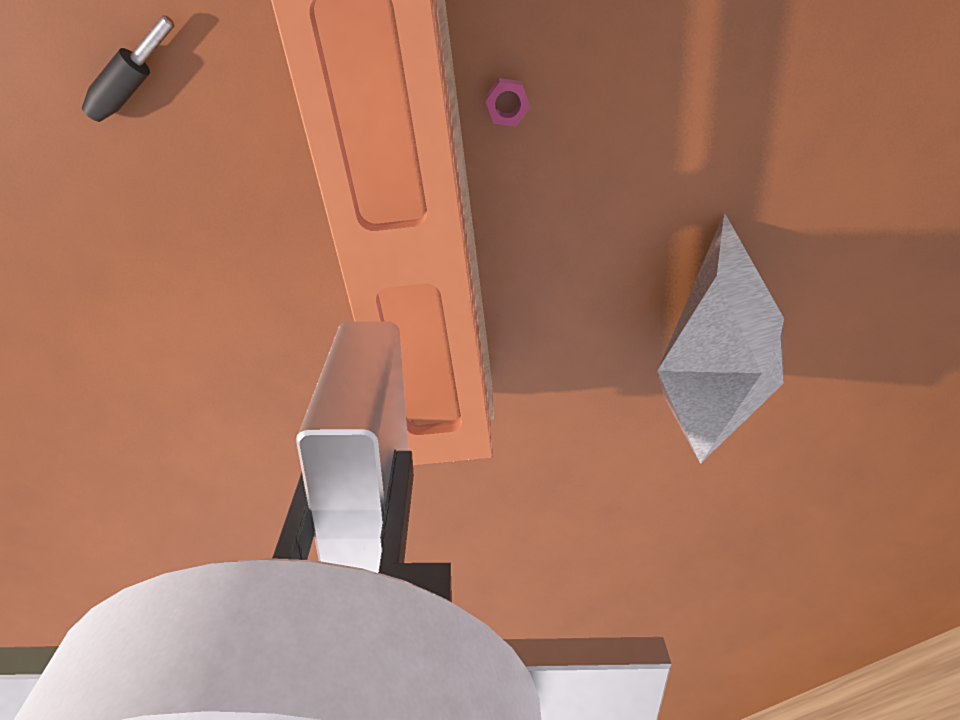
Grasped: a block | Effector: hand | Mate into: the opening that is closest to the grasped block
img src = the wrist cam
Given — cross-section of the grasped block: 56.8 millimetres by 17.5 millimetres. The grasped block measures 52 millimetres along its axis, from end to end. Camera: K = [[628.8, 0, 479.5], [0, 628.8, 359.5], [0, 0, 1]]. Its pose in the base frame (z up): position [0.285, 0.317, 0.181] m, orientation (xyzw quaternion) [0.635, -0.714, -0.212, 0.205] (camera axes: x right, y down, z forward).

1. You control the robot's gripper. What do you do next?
Swing the block's back end 4° to the far side, pivoting on its leading end. Twist it 6° counterclockwise, as seen from its back end. Move the block 12.4 mm right and 3.0 mm to the near side. Then slide it straight in.
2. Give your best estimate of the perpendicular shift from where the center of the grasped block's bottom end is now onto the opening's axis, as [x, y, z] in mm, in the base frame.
[-0.7, -12.8, 0.0]
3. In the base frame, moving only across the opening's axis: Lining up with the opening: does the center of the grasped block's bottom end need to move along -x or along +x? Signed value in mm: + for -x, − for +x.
0.7
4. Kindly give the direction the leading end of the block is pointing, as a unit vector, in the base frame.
[-0.06, 0.00, -1.00]
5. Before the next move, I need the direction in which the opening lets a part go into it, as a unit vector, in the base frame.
[0.00, 0.00, -1.00]
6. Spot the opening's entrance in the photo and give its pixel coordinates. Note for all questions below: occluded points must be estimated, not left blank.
[421, 365]
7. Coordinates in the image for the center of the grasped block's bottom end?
[376, 403]
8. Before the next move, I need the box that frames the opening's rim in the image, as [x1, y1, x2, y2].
[373, 281, 463, 436]
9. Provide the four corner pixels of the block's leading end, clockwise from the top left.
[340, 322], [396, 322], [408, 472], [359, 473]
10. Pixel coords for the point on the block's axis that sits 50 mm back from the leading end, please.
[350, 523]
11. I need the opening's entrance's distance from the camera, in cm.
20.8 cm
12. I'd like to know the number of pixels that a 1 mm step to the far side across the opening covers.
2.5
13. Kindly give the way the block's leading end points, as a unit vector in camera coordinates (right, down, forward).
[-0.02, -0.51, 0.86]
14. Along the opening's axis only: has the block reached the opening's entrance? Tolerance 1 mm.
No
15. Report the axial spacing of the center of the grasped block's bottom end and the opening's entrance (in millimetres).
18.9 mm
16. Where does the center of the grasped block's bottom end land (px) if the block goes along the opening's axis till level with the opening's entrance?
[383, 367]
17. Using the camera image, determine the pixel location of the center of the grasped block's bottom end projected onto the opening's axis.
[418, 400]
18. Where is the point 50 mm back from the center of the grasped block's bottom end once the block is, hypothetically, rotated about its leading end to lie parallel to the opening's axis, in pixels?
[353, 532]
